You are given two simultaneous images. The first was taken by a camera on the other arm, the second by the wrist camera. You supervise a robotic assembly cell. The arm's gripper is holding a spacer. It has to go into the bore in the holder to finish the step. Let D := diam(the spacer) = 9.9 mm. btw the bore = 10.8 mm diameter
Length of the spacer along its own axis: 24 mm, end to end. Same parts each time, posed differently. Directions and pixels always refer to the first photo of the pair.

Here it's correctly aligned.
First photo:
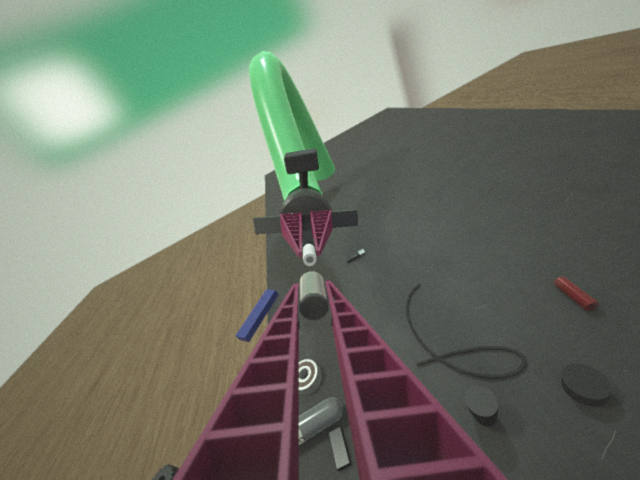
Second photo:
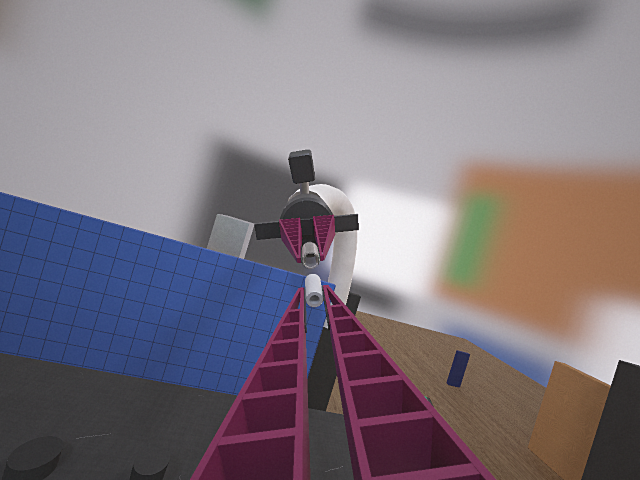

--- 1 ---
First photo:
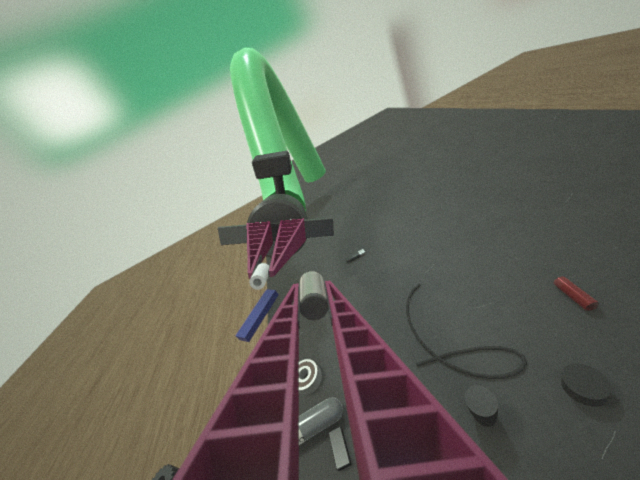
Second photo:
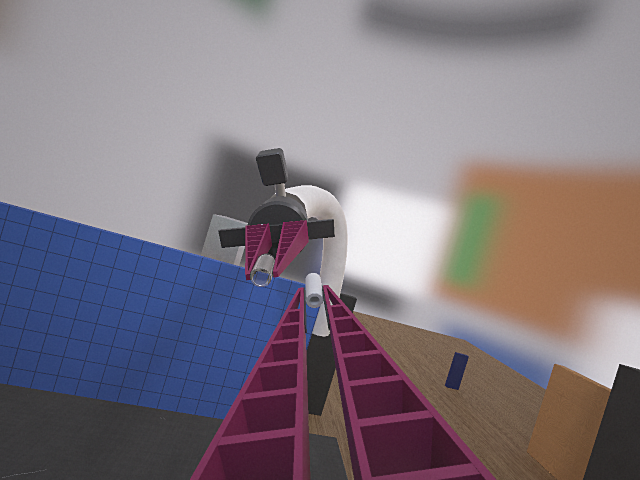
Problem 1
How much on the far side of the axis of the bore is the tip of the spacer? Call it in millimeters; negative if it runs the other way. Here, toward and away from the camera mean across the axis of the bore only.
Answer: 9.6

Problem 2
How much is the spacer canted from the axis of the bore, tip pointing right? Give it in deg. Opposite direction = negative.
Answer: -2

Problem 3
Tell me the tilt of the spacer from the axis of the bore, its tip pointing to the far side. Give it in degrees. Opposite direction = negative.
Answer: -3

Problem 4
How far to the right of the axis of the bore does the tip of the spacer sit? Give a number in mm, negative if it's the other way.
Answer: -33.2

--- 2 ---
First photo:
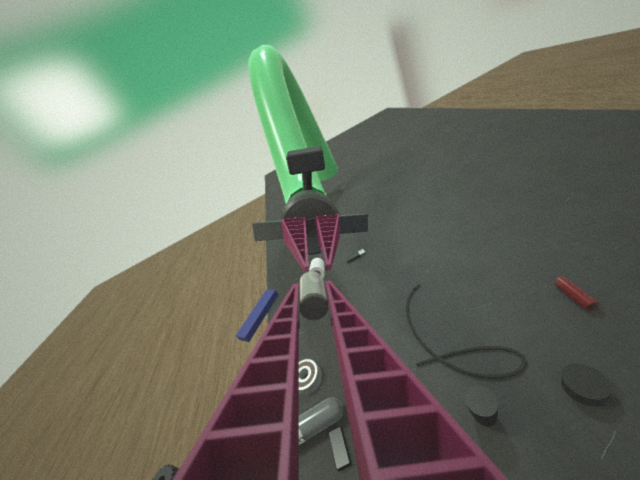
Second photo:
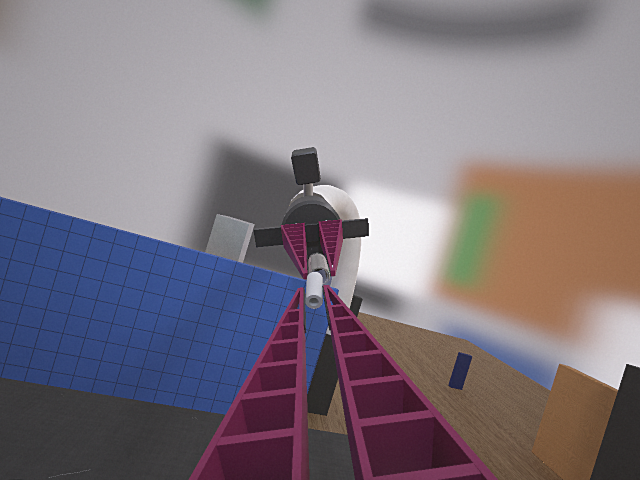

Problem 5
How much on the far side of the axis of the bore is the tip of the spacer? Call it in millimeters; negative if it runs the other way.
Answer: -1.8

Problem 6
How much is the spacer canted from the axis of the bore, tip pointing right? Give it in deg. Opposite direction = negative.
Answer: -4

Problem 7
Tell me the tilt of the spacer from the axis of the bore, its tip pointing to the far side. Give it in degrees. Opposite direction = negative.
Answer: -8

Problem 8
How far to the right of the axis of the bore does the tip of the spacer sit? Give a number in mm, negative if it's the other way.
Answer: 3.5

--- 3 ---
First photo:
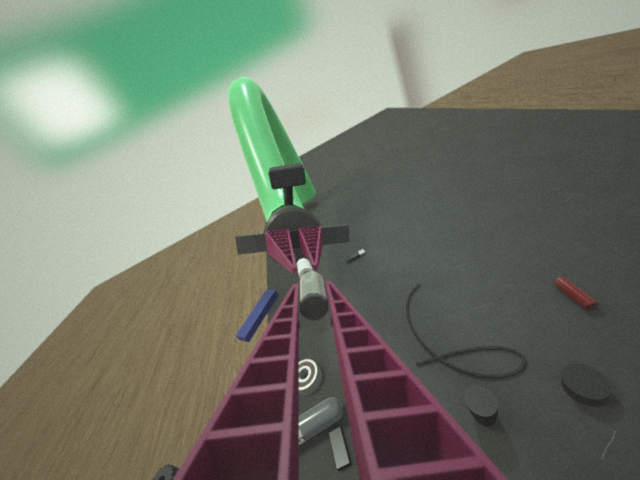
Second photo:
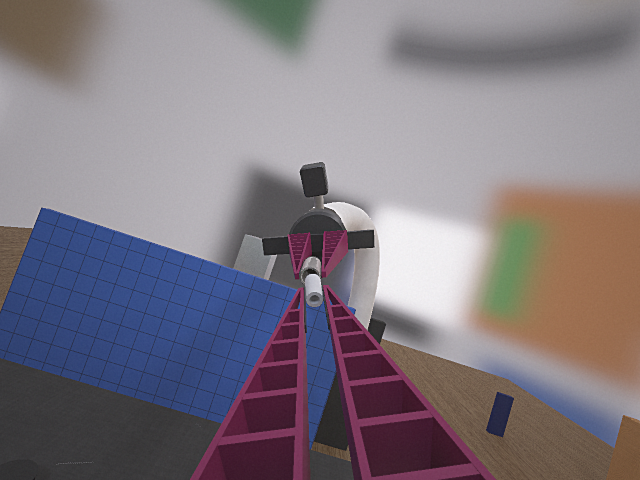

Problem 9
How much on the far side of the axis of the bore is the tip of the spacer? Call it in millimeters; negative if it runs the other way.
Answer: -0.3

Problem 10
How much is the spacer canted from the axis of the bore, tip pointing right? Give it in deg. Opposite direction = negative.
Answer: 6

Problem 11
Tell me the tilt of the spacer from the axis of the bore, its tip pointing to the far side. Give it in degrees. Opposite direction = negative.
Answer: -6

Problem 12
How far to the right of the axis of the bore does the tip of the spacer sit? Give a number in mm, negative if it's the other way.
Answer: -2.7

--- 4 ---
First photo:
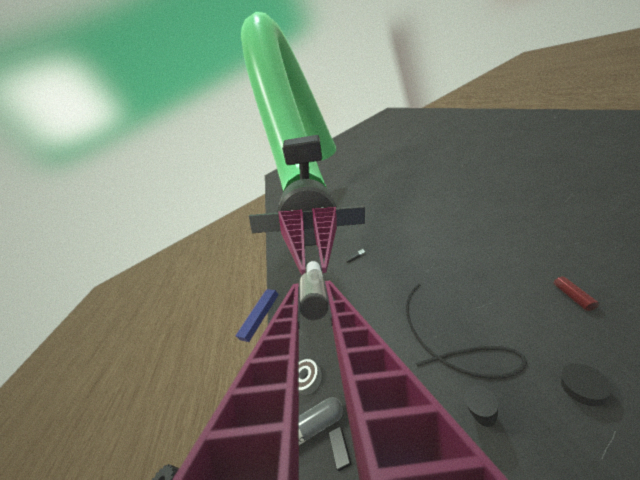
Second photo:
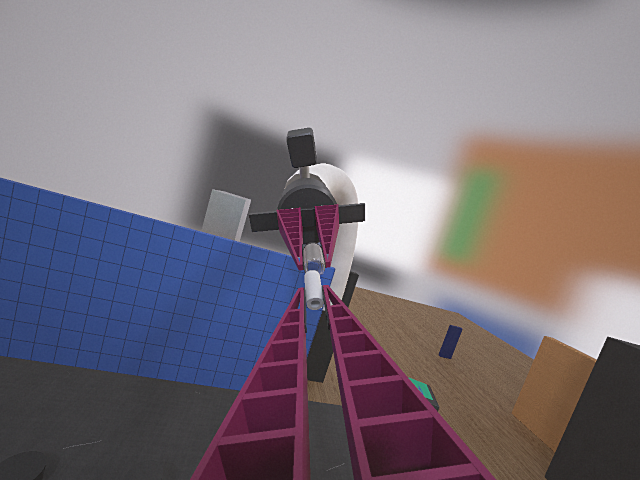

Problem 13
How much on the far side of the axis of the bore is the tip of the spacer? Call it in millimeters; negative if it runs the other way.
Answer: 0.8

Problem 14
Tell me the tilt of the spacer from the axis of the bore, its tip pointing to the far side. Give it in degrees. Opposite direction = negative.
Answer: -10

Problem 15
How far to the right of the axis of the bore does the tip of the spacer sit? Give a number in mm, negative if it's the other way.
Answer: 2.2
